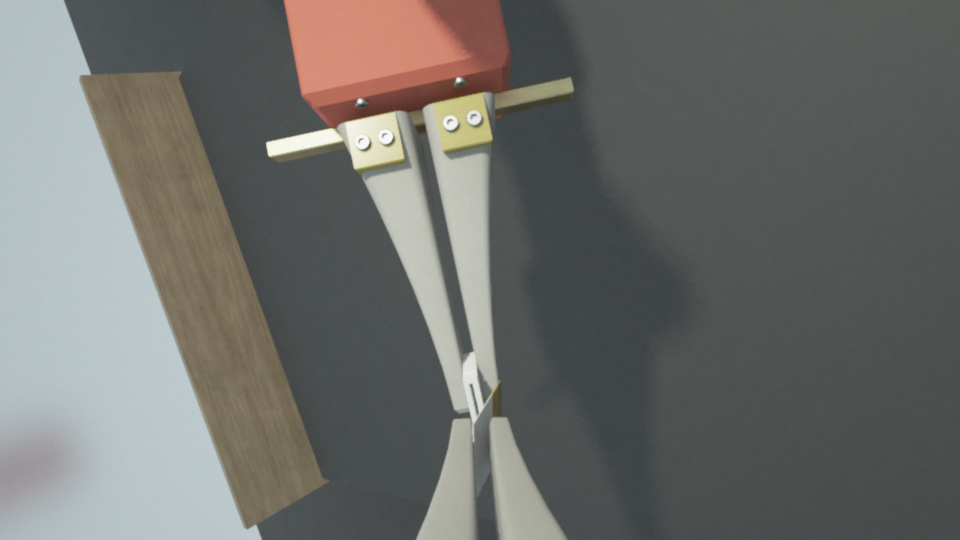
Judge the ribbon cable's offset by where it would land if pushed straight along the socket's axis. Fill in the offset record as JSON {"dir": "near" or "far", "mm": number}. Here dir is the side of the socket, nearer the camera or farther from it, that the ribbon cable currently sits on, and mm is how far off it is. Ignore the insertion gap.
{"dir": "near", "mm": 1.5}
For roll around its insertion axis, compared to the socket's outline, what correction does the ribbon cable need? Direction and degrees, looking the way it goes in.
Counterclockwise 10.9°
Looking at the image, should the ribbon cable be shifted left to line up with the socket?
Yes
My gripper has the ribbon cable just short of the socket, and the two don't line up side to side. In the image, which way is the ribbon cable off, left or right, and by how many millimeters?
Right, 7.4 mm
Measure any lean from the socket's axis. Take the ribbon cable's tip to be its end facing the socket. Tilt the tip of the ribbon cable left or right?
Left
